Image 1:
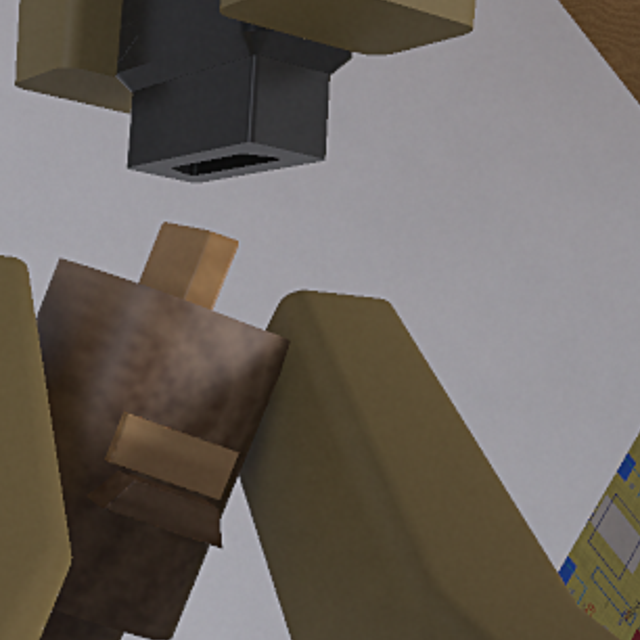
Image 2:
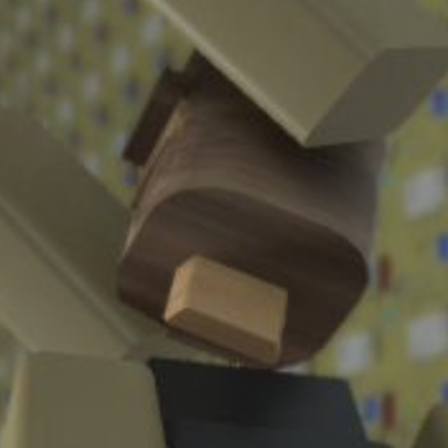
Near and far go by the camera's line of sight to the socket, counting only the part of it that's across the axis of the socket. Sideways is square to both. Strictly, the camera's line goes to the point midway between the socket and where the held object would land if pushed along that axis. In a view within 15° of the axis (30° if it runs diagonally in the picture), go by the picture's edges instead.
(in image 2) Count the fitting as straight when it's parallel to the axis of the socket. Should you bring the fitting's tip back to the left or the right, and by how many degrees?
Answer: The right, 17°
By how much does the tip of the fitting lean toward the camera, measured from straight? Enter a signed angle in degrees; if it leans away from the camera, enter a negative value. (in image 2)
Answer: -3°
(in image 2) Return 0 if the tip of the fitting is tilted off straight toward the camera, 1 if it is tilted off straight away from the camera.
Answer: 1
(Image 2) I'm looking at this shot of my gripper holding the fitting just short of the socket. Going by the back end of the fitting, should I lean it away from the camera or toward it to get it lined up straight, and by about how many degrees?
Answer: Away from the camera, 3°
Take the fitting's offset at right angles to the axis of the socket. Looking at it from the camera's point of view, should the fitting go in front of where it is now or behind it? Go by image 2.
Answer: behind
